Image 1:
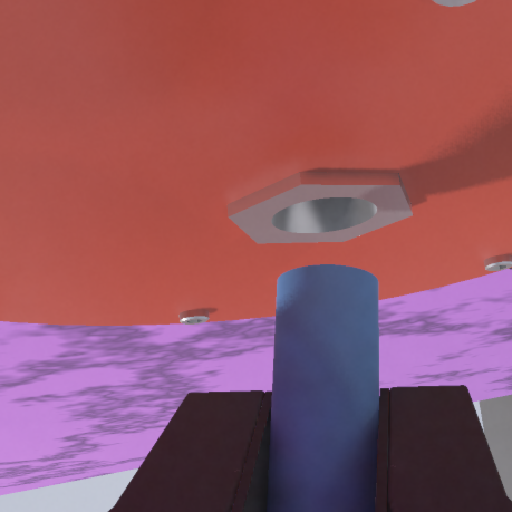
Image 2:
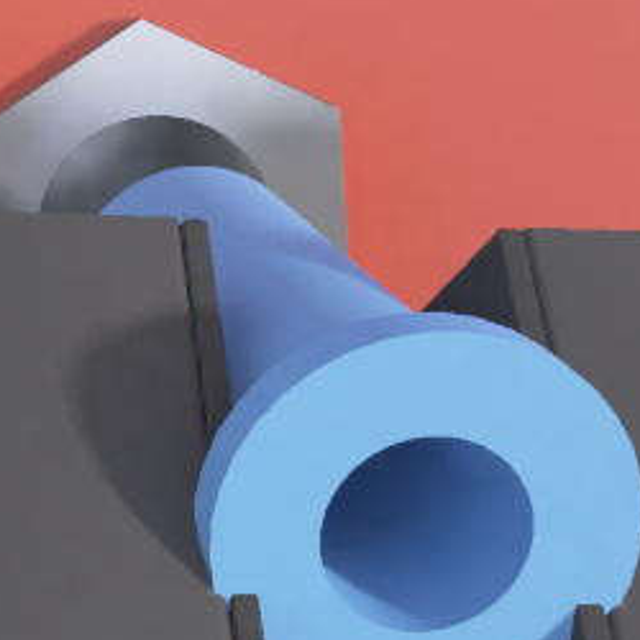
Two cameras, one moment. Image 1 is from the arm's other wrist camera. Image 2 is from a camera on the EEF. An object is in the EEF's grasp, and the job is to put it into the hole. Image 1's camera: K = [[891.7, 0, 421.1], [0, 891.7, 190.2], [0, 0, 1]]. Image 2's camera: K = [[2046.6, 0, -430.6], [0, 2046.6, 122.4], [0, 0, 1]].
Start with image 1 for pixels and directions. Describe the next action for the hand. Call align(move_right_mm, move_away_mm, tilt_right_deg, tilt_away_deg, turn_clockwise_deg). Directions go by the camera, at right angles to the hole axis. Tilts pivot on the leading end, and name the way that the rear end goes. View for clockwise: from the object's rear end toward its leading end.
align(0.5, 0.8, 7, 6, 0)
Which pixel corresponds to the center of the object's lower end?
(328, 282)
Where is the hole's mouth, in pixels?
(324, 216)
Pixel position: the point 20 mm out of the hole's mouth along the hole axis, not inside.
(346, 392)
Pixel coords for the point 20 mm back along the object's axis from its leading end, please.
(324, 471)
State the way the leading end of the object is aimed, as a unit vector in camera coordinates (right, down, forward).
[-0.03, -0.90, 0.44]
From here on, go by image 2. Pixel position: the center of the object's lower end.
(190, 276)
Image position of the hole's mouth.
(155, 229)
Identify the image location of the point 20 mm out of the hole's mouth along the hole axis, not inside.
(228, 314)
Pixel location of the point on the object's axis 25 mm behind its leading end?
(387, 492)
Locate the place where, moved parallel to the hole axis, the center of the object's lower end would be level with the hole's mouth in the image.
(163, 245)
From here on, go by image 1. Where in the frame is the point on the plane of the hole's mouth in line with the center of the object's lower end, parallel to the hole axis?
(319, 214)
